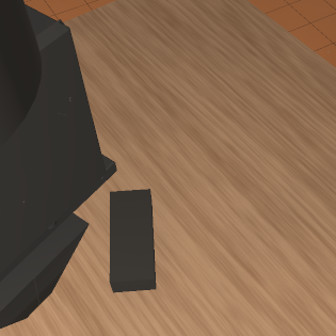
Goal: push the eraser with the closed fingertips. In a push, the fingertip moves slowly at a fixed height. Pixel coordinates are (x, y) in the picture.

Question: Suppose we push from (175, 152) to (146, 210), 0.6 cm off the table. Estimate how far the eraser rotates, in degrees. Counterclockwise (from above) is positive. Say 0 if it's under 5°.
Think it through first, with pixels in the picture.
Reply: In the picture, it goes mostly down.
The center of mass is at (132, 238).
The push's line passes through the center of mass.
Pushing down, through the center of mass, slides it with almost no turn.
Answer: 0
